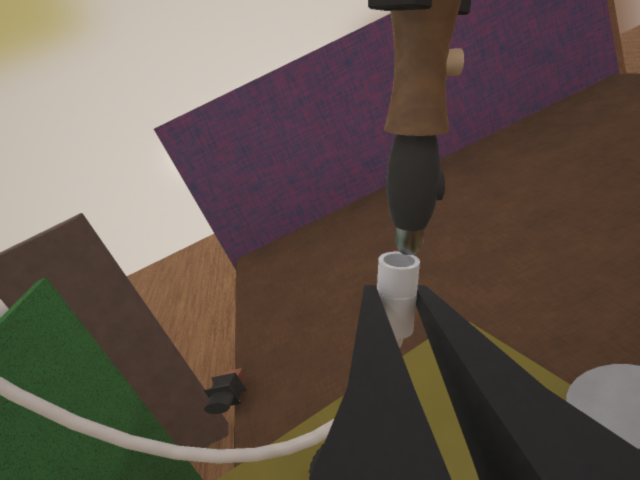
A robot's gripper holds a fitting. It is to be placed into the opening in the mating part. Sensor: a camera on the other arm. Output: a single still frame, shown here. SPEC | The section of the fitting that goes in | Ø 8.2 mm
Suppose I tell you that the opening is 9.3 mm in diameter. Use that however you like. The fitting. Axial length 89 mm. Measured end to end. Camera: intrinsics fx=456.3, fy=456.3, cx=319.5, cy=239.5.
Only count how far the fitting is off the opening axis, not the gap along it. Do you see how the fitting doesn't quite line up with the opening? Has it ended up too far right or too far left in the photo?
It's ended up too far right.
